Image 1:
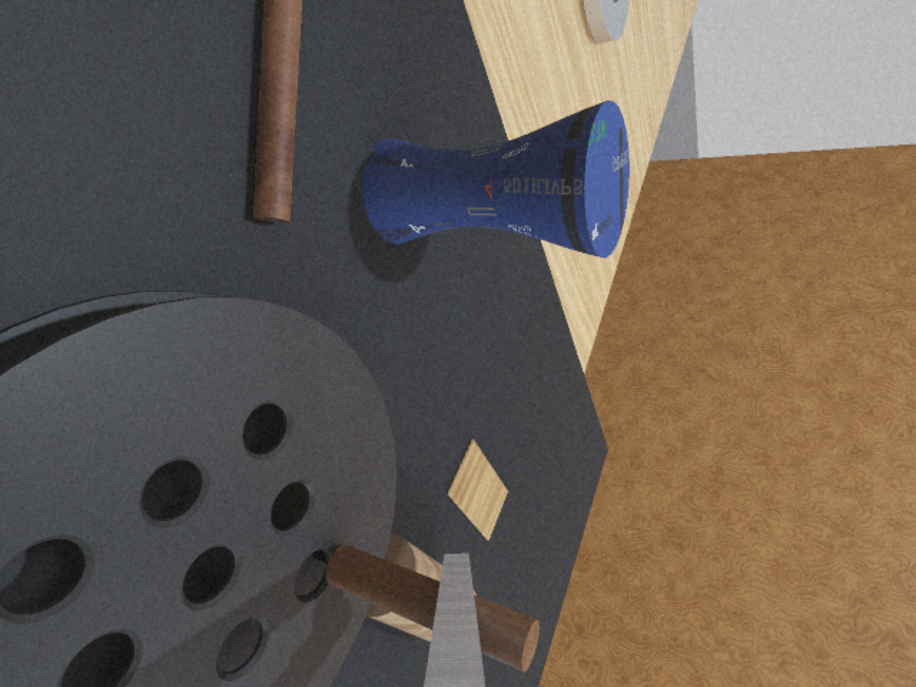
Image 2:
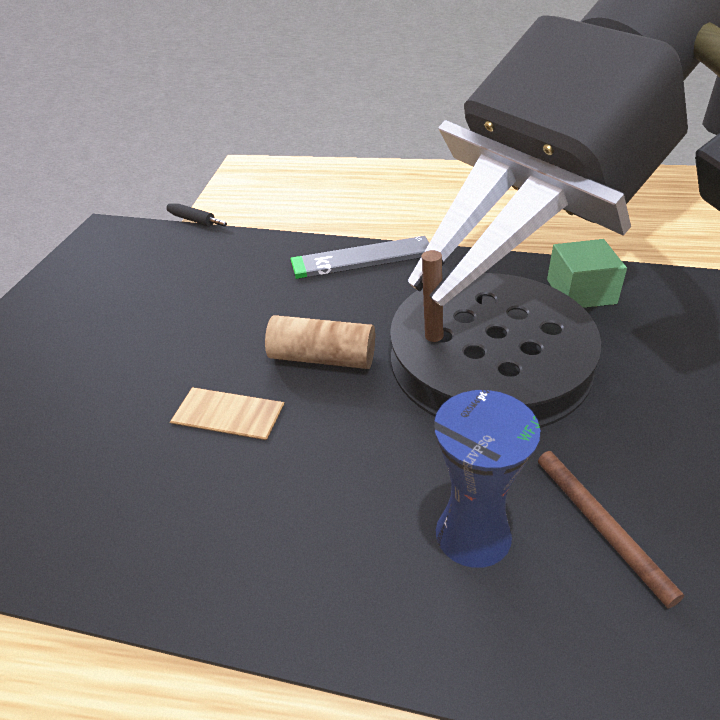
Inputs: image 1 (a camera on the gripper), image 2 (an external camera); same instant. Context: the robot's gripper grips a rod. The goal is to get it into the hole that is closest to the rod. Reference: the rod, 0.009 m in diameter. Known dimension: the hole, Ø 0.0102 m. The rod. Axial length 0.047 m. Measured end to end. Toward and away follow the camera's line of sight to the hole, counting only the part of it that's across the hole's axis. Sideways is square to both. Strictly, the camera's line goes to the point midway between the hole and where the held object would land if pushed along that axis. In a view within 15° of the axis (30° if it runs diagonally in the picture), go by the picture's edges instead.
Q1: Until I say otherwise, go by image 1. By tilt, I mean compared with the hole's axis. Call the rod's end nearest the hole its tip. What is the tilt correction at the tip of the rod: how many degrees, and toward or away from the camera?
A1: 3° away from the camera

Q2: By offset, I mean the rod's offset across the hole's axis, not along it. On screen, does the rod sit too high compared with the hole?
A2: Yes

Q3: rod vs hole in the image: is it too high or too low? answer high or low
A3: high

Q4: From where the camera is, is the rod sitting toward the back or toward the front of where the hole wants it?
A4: back

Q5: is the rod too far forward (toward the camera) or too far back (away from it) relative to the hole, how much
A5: too far back, 3.6 mm

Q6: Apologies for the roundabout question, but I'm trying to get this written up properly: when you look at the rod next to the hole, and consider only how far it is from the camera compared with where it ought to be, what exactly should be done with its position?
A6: Move it closer to the camera
